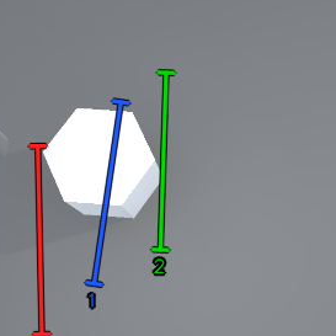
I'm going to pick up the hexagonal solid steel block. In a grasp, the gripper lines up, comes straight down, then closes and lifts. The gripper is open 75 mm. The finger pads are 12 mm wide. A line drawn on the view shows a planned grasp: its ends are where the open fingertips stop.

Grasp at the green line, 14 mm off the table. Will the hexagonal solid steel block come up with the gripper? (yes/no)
no
